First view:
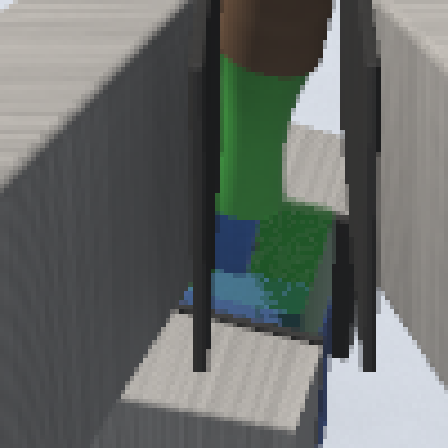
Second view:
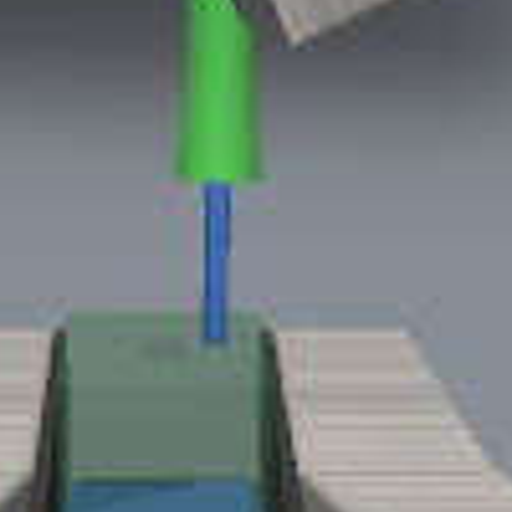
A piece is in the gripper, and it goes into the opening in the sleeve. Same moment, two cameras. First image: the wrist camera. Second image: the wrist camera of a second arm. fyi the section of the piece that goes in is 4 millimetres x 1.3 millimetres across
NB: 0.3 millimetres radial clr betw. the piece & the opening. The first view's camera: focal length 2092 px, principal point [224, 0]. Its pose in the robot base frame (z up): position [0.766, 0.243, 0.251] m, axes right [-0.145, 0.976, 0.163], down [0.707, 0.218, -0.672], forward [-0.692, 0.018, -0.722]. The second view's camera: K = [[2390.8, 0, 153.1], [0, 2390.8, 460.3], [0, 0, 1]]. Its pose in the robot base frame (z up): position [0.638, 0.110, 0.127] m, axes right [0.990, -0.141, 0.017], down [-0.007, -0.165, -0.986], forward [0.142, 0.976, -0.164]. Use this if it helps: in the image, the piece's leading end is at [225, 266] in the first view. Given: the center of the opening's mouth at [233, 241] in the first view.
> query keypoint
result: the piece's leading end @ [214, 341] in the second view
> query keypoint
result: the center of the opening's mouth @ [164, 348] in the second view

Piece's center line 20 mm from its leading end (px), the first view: [256, 109]
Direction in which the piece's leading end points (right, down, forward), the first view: [-0.12, 0.69, 0.72]
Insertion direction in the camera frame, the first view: [0.01, 0.73, 0.68]
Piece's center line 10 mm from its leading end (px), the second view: [218, 174]
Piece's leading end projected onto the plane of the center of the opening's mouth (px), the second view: [214, 347]
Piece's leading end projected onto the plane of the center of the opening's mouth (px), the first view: [225, 269]

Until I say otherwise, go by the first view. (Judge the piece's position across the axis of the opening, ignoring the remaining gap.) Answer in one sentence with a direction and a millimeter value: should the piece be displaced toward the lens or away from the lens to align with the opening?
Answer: It should be displaced 3.0 mm away from the lens.

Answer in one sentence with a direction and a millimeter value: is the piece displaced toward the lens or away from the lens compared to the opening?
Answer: It is displaced 3.0 mm toward the lens.

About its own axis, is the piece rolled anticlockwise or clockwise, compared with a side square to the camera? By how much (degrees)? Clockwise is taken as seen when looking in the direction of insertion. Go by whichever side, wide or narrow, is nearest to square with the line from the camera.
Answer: Unclear from this view: somewhere between 21° clockwise and 9° anticlockwise. I'd look again from closer, or from another side.

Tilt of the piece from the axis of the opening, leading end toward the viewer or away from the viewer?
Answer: Away

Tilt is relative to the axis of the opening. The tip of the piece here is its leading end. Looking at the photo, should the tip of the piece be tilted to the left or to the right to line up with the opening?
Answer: To the right.
